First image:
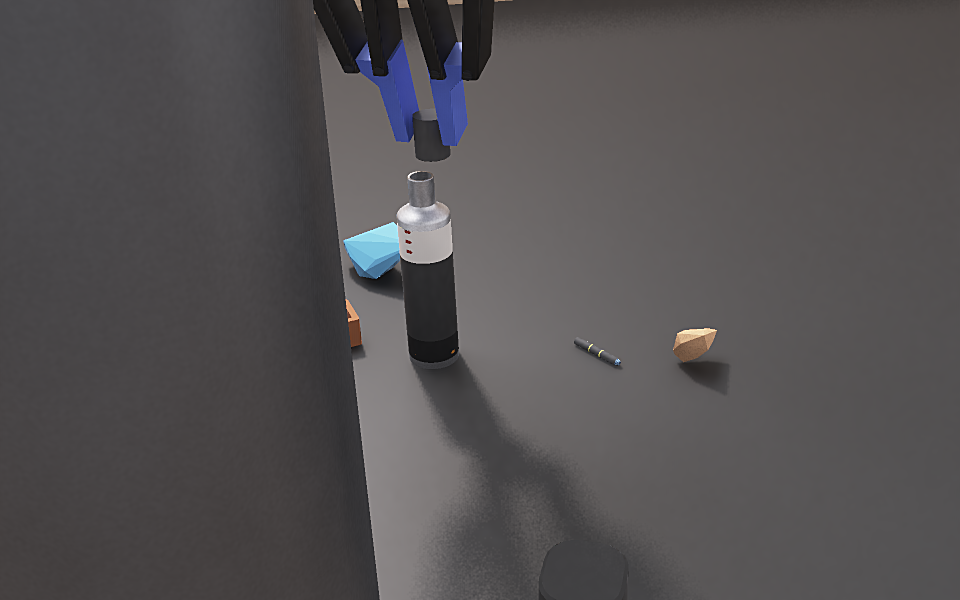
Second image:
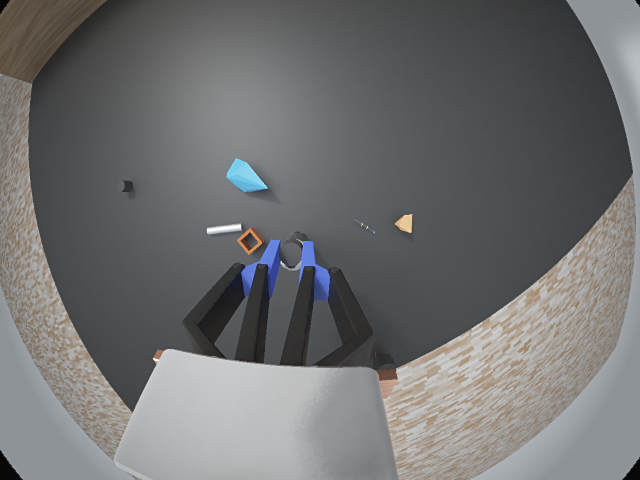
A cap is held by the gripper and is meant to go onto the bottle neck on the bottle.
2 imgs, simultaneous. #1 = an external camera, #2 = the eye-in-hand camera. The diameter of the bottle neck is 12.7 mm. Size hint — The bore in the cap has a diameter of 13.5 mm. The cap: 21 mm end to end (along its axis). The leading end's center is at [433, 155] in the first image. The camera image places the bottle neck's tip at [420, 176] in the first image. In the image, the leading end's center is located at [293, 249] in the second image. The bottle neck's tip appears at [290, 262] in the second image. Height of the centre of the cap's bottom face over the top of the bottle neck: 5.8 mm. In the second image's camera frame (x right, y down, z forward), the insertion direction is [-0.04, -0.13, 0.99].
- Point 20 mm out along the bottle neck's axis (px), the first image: [417, 136]
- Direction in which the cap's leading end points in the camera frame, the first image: [0.04, 0.87, 0.48]
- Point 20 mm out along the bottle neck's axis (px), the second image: [288, 269]
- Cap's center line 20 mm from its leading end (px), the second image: [290, 254]
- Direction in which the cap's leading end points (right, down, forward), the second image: [-0.04, -0.11, 0.99]
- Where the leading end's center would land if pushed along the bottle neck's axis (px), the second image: [293, 247]
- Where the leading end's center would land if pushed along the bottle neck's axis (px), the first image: [433, 166]

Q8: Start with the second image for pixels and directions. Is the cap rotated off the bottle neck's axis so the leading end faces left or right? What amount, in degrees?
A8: Right, 1 degree

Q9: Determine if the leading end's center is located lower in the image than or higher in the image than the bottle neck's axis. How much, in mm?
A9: Higher, 12 mm
